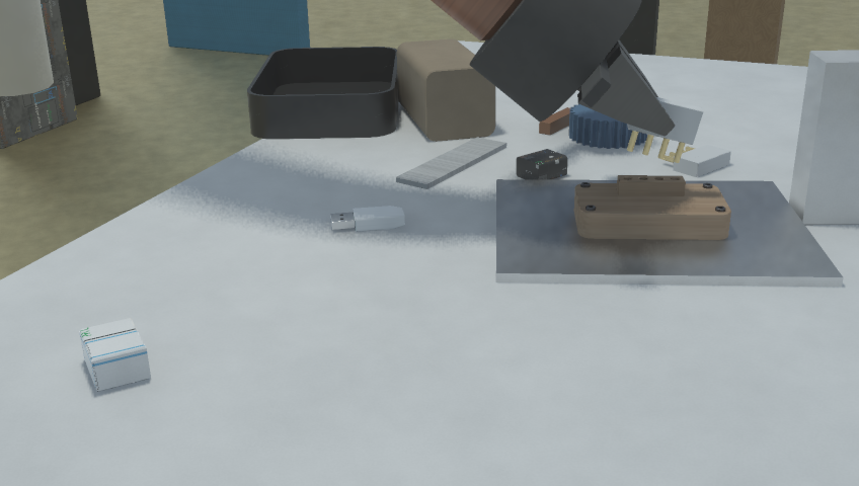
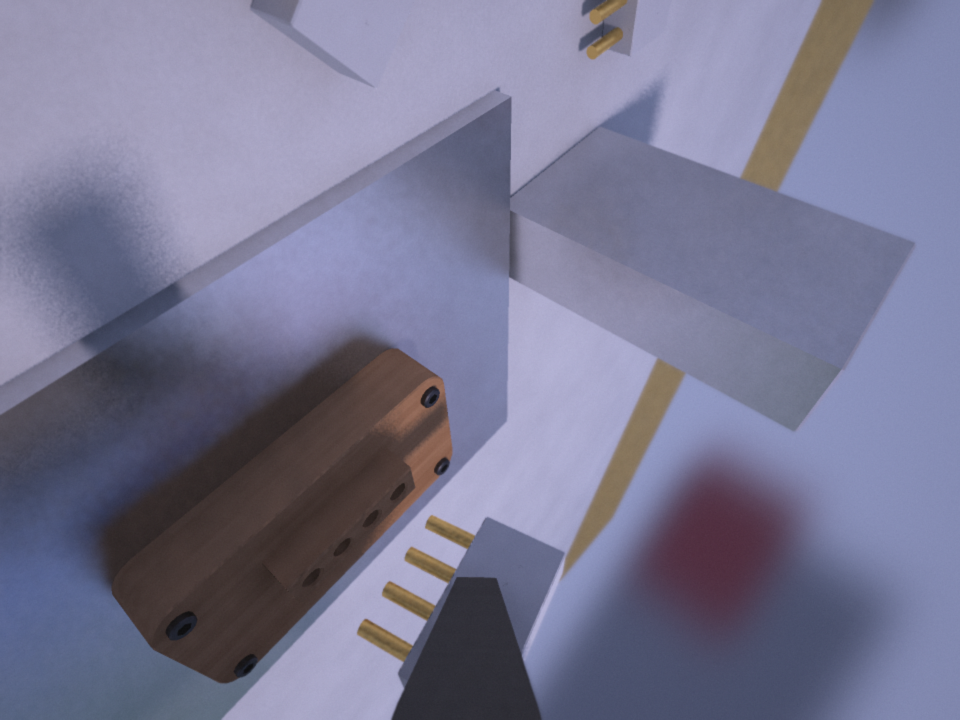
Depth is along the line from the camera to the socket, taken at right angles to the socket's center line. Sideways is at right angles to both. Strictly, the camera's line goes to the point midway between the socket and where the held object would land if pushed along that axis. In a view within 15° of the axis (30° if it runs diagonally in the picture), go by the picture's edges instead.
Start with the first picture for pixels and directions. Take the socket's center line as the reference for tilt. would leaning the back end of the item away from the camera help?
no

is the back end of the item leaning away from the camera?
yes

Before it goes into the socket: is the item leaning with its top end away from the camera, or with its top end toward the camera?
away

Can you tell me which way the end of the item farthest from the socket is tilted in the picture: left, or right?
Right

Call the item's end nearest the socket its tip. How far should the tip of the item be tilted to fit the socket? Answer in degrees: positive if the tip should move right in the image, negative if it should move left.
+12°

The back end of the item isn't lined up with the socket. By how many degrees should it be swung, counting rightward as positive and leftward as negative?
-12°
